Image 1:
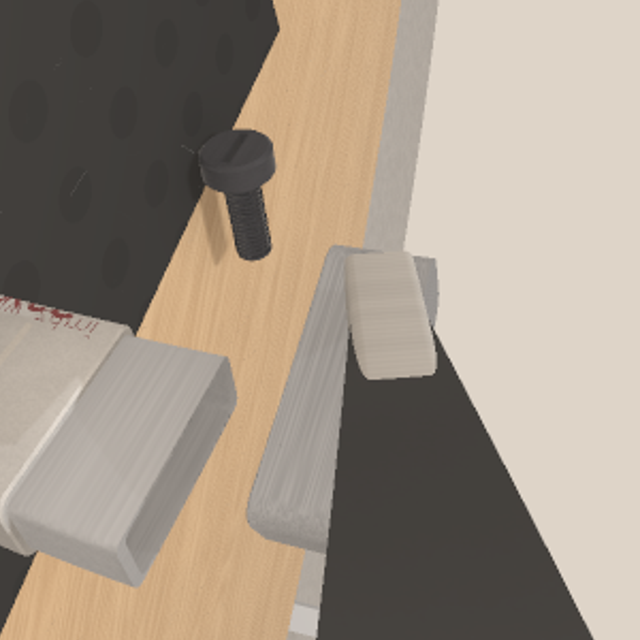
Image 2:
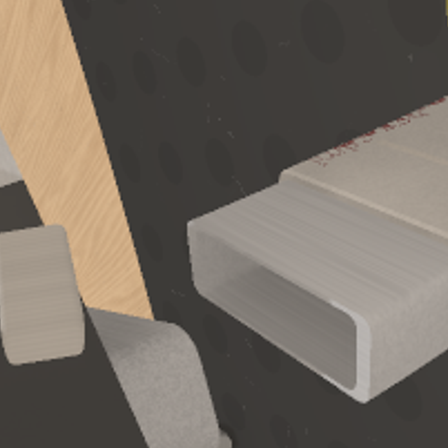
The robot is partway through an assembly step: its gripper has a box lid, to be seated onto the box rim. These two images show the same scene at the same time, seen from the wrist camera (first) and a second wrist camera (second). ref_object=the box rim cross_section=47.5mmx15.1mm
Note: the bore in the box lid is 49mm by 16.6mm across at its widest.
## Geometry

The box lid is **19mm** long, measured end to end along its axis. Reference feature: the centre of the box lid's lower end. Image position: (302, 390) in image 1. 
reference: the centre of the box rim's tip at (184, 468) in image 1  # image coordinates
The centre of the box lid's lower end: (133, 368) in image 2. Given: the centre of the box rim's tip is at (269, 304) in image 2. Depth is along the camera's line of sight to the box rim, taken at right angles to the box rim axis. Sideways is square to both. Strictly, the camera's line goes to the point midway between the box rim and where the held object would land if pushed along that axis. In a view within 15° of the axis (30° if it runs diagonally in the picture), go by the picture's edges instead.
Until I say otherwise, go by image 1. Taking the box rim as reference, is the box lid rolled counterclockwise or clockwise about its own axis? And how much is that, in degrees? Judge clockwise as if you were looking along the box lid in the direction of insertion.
20.2° counterclockwise
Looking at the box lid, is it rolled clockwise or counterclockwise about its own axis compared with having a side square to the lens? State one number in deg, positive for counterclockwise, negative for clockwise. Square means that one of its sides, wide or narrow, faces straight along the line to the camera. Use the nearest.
-18.1
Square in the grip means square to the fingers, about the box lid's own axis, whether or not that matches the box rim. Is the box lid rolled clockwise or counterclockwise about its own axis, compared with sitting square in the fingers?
counterclockwise
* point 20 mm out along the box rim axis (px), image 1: (286, 494)
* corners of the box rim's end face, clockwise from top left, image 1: (227, 351), (238, 401), (137, 592), (114, 550)
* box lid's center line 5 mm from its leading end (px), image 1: (329, 396)
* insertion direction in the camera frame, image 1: [-0.93, -0.08, 0.35]
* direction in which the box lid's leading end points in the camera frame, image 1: [-0.93, -0.09, 0.35]
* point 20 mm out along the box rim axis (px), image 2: (164, 354)
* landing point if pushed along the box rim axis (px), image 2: (222, 326)
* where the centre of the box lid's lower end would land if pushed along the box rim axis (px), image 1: (205, 370)
